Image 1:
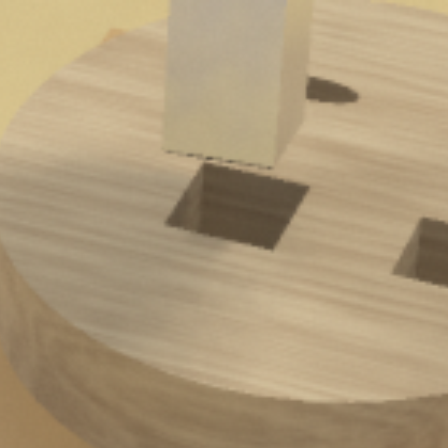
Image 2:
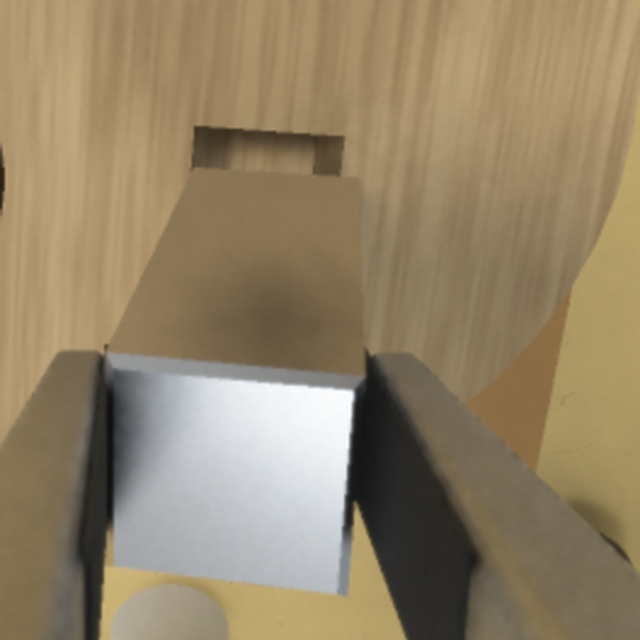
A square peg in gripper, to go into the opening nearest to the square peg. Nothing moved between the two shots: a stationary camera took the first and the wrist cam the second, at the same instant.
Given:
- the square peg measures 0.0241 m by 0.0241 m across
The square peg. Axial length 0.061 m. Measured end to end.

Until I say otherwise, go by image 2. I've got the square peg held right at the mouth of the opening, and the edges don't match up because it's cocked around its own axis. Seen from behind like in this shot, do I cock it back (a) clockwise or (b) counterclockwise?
a
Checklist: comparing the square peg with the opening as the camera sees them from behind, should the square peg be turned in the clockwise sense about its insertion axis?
Yes
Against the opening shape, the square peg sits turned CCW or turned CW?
CCW
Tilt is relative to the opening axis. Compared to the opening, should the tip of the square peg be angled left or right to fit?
Left.
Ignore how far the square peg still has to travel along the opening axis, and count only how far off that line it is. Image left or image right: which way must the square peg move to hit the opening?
Image right
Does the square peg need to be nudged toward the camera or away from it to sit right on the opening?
Toward it
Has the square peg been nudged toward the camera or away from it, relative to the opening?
Away from it
